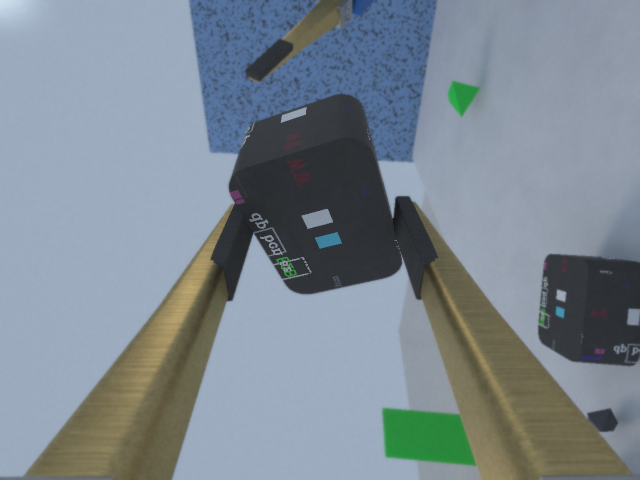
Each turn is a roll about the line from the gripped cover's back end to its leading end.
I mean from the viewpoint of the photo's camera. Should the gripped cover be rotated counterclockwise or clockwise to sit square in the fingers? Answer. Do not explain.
Clockwise
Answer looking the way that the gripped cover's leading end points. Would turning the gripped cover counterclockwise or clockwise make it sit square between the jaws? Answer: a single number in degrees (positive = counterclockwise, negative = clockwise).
-18
